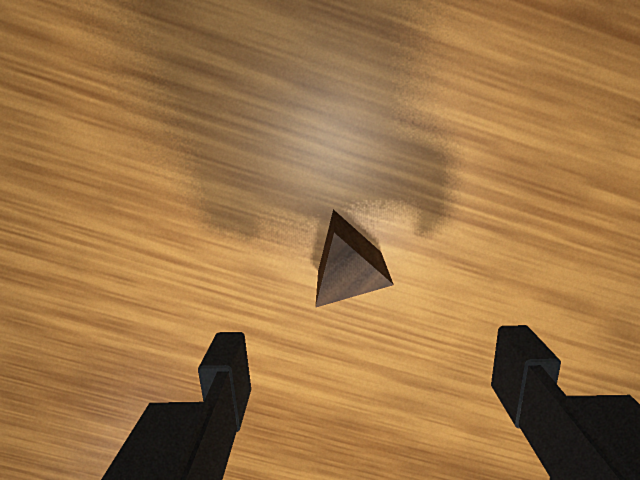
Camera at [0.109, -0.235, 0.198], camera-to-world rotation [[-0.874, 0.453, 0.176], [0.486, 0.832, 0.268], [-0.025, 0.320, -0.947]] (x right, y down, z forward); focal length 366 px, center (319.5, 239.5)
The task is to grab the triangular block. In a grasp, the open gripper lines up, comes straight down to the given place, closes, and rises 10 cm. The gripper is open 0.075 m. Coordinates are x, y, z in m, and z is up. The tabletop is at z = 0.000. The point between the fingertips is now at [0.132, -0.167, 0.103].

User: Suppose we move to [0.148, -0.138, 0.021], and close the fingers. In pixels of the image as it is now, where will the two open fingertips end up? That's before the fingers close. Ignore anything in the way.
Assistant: [285, 318] and [422, 314]

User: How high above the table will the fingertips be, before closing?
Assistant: 0.021 m

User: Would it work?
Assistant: No.

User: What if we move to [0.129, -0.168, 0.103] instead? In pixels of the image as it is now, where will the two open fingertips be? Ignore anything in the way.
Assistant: [256, 356] and [503, 351]

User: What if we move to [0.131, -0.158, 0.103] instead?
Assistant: [267, 382] and [507, 378]

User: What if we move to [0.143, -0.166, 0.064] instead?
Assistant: [248, 315] and [430, 310]

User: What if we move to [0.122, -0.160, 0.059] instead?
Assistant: [300, 299] and [480, 295]
